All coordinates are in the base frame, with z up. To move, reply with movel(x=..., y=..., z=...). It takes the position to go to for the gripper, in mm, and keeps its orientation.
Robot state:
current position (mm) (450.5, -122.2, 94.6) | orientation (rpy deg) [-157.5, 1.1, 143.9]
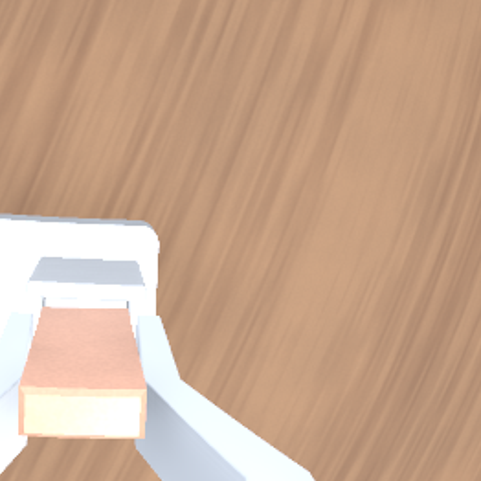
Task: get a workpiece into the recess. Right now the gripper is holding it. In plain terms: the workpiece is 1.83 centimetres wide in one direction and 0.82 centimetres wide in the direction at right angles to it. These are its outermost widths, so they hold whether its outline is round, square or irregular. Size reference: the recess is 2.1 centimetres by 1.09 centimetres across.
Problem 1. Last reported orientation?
[-157.5, 1.1, 143.9]
